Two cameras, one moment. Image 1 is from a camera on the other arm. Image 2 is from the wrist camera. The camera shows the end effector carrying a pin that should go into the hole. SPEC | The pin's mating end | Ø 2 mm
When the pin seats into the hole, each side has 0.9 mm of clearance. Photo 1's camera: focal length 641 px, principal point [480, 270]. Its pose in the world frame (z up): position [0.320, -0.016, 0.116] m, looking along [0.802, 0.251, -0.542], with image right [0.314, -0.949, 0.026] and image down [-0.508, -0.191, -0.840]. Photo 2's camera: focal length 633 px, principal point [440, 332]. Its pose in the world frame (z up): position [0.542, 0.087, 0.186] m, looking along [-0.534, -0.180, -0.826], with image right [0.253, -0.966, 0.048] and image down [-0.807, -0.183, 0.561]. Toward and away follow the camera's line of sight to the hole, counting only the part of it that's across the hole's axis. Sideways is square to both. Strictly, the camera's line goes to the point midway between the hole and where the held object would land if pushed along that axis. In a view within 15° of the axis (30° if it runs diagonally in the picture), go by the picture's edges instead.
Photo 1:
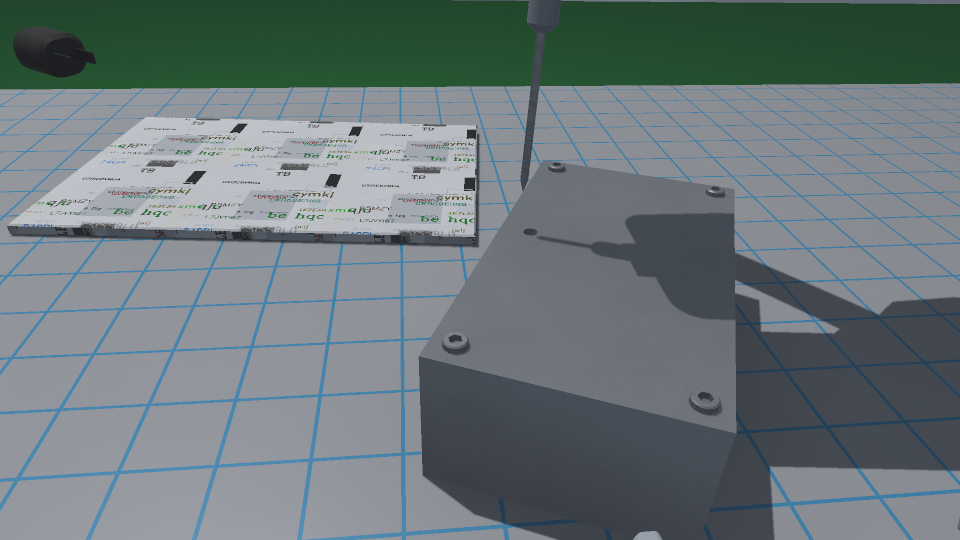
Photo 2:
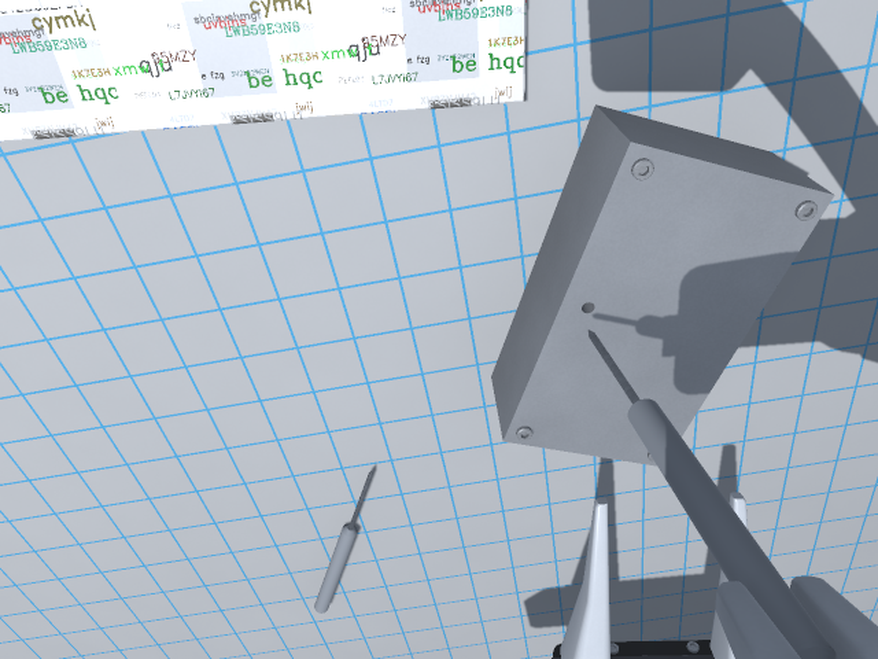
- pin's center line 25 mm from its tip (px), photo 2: [620, 378]
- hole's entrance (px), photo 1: [530, 231]
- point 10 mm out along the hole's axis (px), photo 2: [597, 327]
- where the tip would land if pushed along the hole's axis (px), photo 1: [520, 231]
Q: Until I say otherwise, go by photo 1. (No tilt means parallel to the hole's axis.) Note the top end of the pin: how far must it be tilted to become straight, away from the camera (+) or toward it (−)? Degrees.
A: -7°
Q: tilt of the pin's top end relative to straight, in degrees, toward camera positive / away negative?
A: -7°
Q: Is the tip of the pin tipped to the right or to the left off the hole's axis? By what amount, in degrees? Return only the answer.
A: 2° left
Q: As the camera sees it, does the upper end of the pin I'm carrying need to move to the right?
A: No
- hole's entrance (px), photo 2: [588, 307]
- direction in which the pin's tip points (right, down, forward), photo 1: [-0.08, 0.90, 0.44]
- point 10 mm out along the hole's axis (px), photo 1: [533, 197]
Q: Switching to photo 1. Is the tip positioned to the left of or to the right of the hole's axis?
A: left
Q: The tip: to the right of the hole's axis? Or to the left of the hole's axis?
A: left
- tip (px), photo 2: [588, 330]
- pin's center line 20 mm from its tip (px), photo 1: [532, 110]
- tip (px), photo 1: [522, 191]
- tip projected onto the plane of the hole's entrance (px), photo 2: [579, 307]
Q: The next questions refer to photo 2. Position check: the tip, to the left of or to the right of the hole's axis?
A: left
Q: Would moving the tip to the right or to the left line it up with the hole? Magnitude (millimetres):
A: 2.3 mm right
